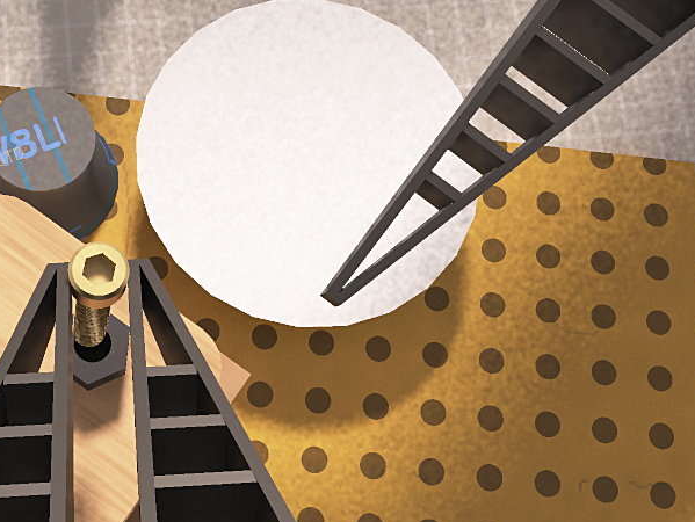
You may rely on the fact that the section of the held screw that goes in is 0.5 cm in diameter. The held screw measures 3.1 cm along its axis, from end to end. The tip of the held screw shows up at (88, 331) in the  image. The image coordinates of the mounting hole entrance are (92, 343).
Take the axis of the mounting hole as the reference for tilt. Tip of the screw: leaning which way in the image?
Left
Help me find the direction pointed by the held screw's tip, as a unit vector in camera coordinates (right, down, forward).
[-0.12, 0.37, 0.92]
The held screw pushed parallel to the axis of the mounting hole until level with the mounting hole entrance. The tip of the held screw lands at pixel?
(89, 345)
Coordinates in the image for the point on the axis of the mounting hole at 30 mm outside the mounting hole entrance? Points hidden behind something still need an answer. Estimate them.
(91, 302)
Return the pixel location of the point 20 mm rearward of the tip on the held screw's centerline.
(95, 293)
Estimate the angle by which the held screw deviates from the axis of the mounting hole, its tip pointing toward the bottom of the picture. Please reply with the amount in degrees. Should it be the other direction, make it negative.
3
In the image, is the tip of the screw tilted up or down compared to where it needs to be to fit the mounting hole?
down
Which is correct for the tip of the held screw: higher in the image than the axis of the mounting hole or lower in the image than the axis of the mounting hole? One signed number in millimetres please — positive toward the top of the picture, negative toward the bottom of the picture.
-0.3
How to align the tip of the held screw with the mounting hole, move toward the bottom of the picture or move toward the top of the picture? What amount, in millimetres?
up, 0.3 mm
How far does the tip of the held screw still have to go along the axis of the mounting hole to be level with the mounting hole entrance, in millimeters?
Hard to tell when looking along the axis: about 0 to 15 mm. A side view would settle it.
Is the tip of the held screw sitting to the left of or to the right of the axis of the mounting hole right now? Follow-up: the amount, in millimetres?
left, 0.5 mm
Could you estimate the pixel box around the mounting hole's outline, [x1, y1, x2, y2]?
[73, 325, 111, 362]
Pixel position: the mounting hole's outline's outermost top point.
(93, 325)
